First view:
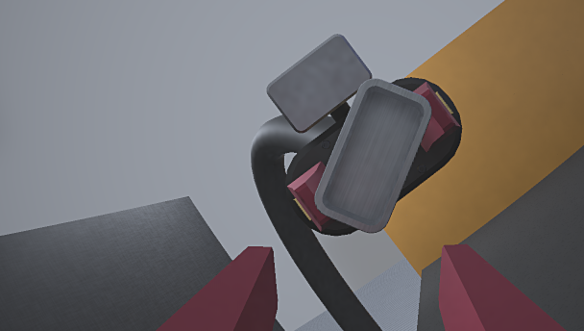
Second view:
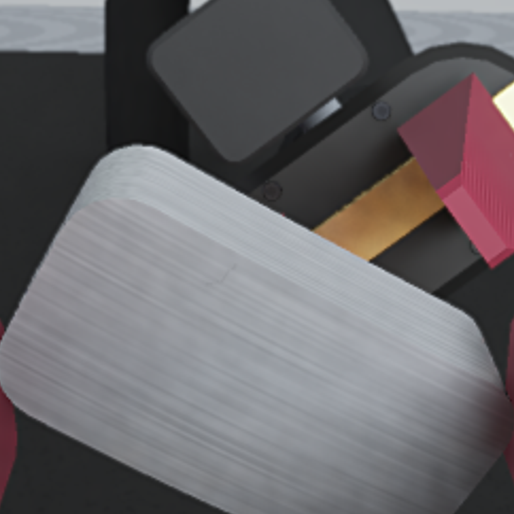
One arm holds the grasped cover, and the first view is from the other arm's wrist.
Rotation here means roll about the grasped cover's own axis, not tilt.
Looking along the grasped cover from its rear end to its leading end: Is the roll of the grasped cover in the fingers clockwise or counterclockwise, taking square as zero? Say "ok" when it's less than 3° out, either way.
Clockwise

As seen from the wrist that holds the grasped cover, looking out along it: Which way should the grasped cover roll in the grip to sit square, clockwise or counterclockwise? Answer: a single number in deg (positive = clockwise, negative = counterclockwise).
-31
